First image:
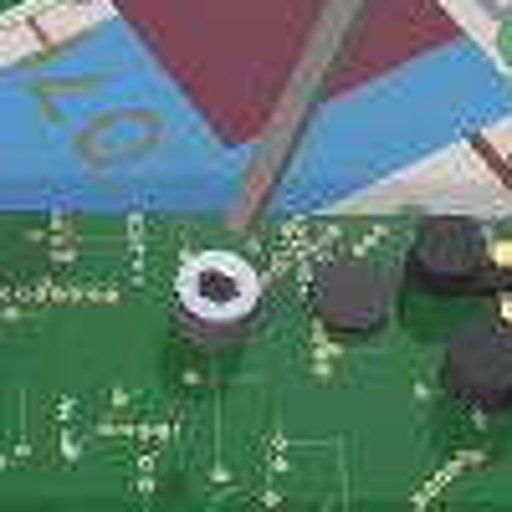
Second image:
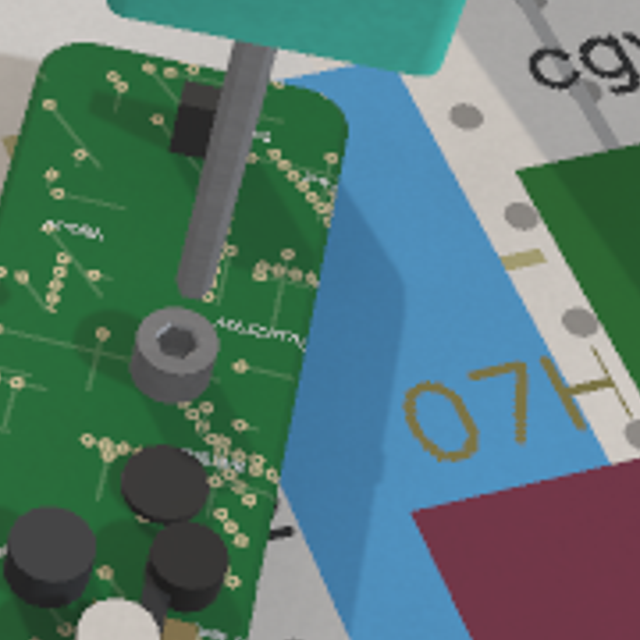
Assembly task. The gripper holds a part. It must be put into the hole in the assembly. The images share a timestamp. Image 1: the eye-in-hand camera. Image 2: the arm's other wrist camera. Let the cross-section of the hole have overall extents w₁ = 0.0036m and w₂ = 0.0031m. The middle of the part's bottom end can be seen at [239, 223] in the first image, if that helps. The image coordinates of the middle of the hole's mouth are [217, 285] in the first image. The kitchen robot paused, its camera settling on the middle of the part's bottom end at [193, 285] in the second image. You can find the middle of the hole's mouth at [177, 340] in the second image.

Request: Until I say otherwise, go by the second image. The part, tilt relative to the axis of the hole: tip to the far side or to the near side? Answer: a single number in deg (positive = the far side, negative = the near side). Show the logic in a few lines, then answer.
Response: Tip at [193, 285]
30 mm back along its center line: [241, 99]
If it were straight, that would be at [255, 44]
The difference has a component of 52.9 px to the near side
At about 10.25 px/mm, that's 52.9 / 10.25 = 5.2 mm
Its back end leans asin(5.2 / 30) = 10° that way, so its tip points to the far side
Final answer: +10

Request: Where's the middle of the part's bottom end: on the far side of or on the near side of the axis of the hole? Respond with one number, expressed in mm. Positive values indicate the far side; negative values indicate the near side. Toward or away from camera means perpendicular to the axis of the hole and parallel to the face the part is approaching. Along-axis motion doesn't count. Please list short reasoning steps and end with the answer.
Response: The second image: tip at [193, 285], hole at [177, 340]
The first image: tip at [239, 223], hole at [217, 285]
Let g be the gap along the axis, d the offset away from the second image's camera, and s the offset to the right in the second image
s ≈ 0.1 mm
In the second image it looks 4.8 mm out along the axis: 0.59 g + 0.81 d = 4.8
In the first image it looks 0.8 mm across the axis (right is positive): -0.98 d - 0.18 s = 0.8
Solving: g = 9.3 mm, d = -0.8 mm
Final answer: -0.8

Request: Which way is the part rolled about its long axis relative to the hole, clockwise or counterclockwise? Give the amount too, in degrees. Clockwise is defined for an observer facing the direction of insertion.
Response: Unclear from this view: probably between 23° clockwise and 7° counterclockwise. A closer look or another angle would help.
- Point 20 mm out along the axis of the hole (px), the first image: [241, 151]
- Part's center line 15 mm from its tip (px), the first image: [291, 119]
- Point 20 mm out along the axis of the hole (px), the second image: [213, 199]
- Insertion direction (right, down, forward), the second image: [0.00, 0.55, 0.83]
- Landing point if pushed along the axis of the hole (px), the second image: [177, 348]
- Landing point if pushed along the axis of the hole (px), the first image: [228, 284]

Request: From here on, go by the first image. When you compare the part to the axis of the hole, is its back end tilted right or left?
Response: Right

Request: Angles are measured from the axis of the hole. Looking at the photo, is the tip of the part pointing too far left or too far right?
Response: It's pointing too far left.
